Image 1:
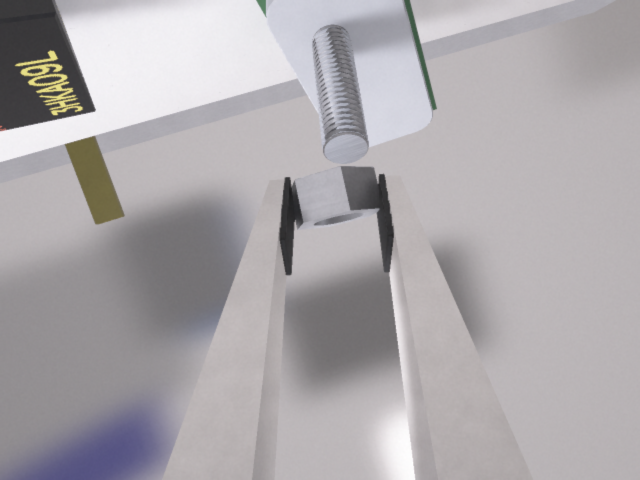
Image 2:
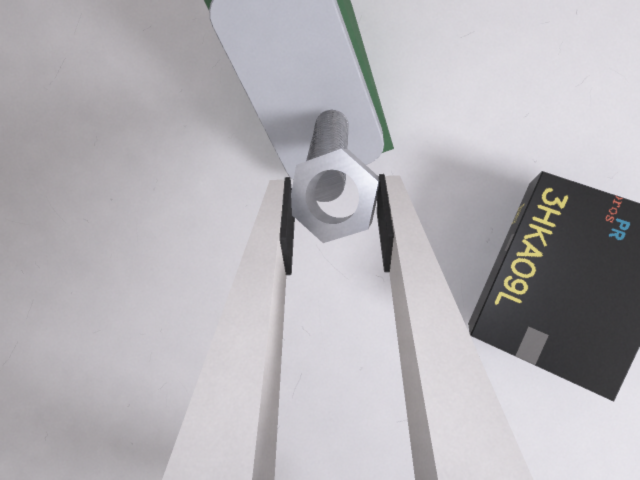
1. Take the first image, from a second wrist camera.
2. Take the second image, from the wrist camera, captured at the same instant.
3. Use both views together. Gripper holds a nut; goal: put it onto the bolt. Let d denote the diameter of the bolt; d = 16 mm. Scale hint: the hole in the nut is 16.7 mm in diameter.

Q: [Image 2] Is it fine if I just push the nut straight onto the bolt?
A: No. Tilt the nut's rear end 10° right and 23° away from the camera, pivoting on its leading end. Shift the nut 5.9 mm left and 2.9 mm away from the camera. Then push it straight on.
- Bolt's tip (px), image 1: (345, 149)
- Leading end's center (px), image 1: (330, 178)
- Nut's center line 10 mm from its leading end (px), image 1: (336, 208)
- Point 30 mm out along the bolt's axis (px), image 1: (356, 226)
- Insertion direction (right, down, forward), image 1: [-0.08, -0.86, 0.51]
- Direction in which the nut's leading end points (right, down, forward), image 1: [-0.21, -0.97, 0.11]
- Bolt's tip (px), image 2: (323, 184)
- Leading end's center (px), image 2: (339, 193)
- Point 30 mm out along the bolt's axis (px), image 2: (316, 232)
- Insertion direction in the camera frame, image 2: [0.07, -0.57, 0.82]
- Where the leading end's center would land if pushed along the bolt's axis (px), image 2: (340, 179)
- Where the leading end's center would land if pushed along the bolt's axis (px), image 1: (327, 155)
